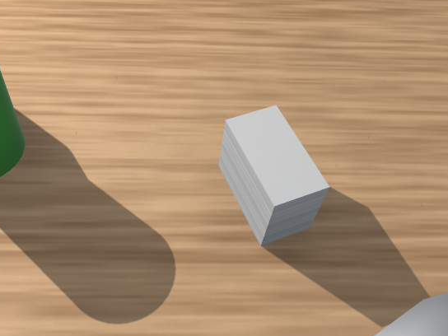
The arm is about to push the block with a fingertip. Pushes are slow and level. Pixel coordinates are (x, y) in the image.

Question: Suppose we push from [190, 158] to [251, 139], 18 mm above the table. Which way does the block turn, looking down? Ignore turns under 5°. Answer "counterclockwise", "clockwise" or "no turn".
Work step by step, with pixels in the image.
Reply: In the image, it goes mostly right.
The center of mass is at [268, 175].
The push's line passes above the center of mass.
Pushing right, above the center of mass, turns it clockwise.
Answer: clockwise
